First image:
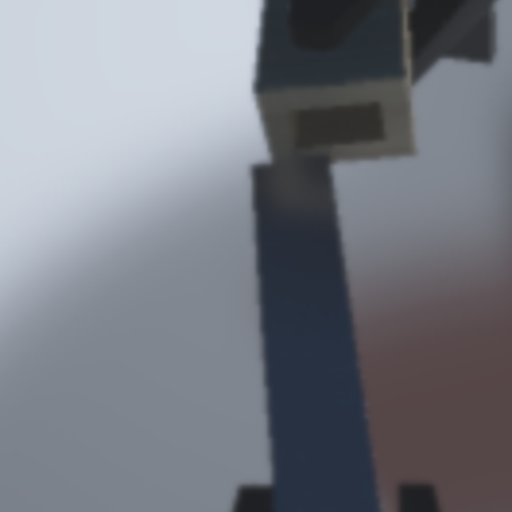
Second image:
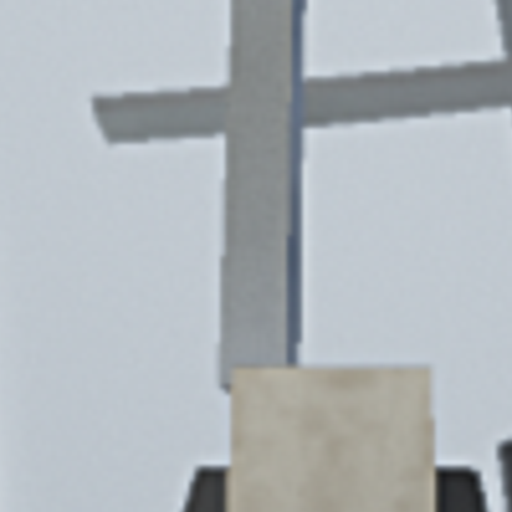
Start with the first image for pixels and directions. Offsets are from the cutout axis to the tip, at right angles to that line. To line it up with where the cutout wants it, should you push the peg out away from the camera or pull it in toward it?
Pull in
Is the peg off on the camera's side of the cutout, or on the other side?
the other side
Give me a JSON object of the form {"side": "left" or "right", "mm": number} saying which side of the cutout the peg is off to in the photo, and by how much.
{"side": "left", "mm": 6.4}
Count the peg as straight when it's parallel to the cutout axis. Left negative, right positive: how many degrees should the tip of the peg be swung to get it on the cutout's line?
6°
